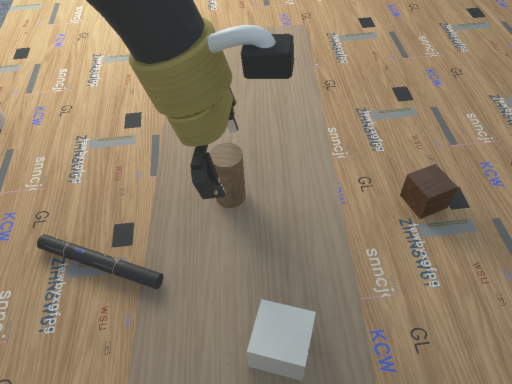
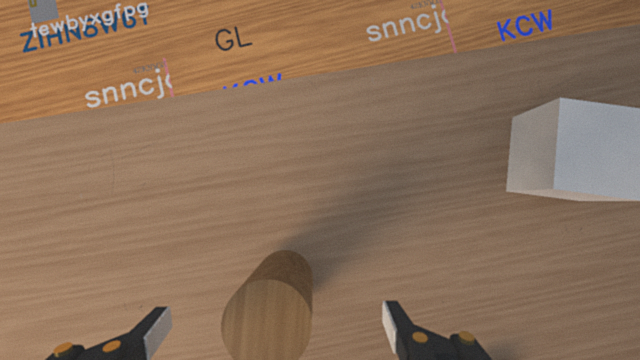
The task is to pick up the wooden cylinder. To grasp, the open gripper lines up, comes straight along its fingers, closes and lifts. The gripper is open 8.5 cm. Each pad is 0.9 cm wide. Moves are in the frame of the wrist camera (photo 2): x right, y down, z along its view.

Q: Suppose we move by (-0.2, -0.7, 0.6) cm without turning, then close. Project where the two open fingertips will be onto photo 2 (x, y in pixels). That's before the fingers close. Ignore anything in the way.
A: (174, 293) and (374, 288)

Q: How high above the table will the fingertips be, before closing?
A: 5.7 cm

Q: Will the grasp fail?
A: No

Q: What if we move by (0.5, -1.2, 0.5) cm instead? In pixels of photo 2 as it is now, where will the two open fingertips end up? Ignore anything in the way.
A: (189, 283) and (392, 278)

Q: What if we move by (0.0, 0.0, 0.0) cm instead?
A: (171, 315) and (382, 310)
